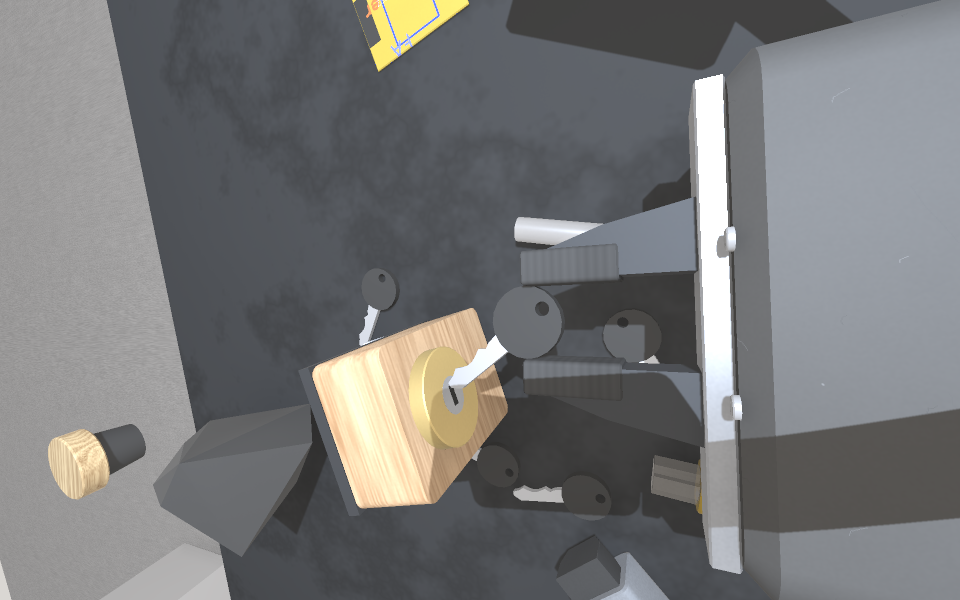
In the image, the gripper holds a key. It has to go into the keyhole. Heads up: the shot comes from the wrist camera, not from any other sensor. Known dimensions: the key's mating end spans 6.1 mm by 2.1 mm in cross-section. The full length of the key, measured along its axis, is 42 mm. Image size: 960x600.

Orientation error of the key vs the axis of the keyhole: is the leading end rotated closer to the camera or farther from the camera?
farther
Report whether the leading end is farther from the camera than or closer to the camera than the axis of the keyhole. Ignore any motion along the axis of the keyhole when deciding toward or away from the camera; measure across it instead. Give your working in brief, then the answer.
Leading end at [451, 384], keyhole at [453, 394]
Gap along the axis ≈ 1.9 mm
Pushed straight in, it lands at [446, 385]
Its miss has a component of 5.1 px closer to the camera
Scale that way ≈ 1.73 px/mm
Offset = 5.1 / 1.73 = 2.9 mm
Answer: closer
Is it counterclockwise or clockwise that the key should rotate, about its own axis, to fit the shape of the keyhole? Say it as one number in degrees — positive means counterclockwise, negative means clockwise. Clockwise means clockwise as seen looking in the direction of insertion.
9
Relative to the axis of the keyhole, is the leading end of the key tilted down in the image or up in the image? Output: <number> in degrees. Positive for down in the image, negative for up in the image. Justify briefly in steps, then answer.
Leading end at [451, 384]
30 mm back along its center line: [522, 326]
If it were straight, that would be at [541, 364]
The difference has a component of 41.4 px up in the image
At about 3.61 px/mm, that's 41.4 / 3.61 = 11.5 mm
Its rear end leans asin(11.5 / 30) = 23° that way, so its leading end points down in the image
Answer: 23
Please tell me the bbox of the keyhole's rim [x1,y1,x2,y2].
[448, 383, 458, 406]
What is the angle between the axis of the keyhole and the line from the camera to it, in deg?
58
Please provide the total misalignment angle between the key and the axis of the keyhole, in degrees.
23
